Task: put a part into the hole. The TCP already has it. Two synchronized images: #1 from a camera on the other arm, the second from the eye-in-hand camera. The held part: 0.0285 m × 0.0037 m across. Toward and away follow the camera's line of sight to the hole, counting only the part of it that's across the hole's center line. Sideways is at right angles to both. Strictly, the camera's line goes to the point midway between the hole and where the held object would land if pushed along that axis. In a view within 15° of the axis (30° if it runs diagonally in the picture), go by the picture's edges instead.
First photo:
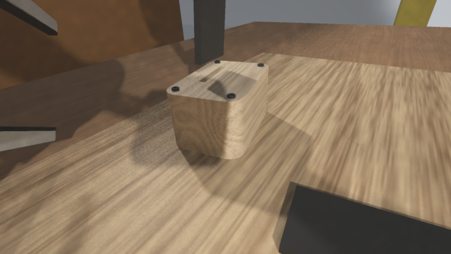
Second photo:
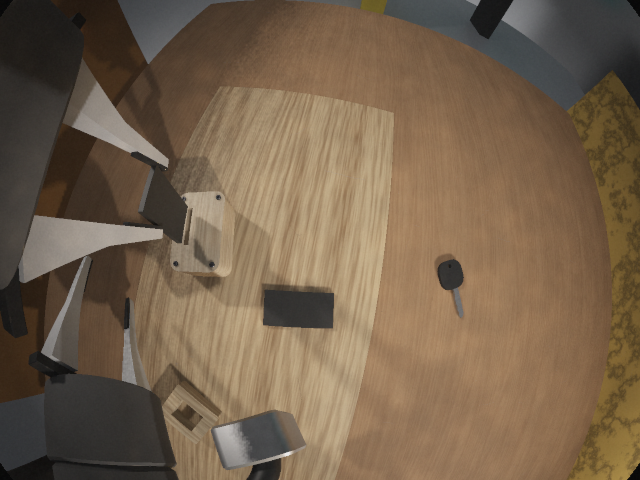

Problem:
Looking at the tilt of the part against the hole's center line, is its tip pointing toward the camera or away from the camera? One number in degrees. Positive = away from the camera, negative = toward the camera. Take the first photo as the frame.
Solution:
-2

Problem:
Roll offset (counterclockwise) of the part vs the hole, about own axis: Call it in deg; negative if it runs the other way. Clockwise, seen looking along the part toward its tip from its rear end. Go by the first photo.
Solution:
-1

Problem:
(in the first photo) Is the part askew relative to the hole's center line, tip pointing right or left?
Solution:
Left

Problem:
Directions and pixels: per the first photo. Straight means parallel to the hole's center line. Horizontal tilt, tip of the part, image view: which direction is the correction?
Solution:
Right

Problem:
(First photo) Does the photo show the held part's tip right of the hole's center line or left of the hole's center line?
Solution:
Left

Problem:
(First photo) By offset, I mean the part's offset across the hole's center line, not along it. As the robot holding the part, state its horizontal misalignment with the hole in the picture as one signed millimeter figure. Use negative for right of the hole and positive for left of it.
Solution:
+1 mm

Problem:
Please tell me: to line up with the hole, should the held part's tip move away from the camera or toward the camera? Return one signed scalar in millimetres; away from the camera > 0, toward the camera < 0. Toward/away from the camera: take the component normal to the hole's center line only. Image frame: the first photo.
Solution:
1
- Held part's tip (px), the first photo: (210, 59)
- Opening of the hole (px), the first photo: (213, 73)
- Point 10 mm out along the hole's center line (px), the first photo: (211, 56)
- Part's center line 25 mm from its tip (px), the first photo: (210, 9)
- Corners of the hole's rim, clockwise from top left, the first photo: (198, 81), (219, 66), (225, 66), (205, 82)
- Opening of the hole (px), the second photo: (188, 226)
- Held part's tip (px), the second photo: (182, 224)
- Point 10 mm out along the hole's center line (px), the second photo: (182, 222)
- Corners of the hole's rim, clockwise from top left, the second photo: (188, 208), (192, 208), (188, 244), (183, 244)
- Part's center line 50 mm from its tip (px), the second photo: (150, 191)
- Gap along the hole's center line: 9 mm
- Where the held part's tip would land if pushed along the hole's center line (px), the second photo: (187, 228)
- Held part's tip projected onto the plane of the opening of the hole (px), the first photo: (211, 74)
